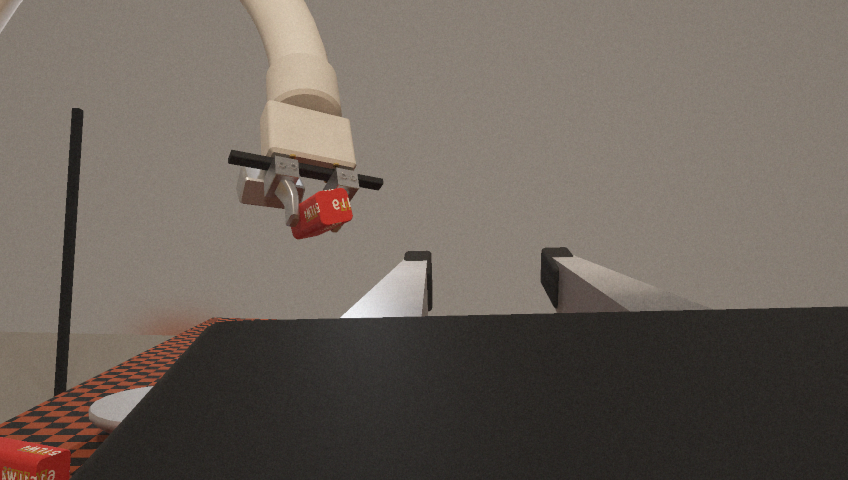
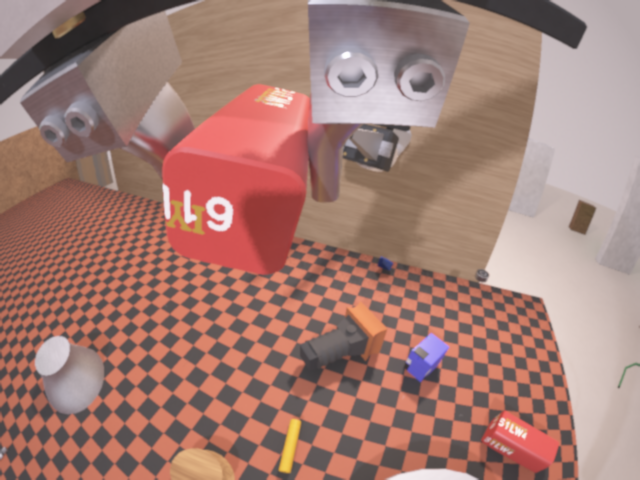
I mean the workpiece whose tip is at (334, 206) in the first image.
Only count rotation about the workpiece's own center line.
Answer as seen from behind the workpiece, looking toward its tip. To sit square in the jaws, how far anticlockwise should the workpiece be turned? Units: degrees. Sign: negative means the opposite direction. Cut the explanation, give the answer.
18
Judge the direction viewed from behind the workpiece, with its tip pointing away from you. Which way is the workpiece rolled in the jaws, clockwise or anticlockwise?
Clockwise
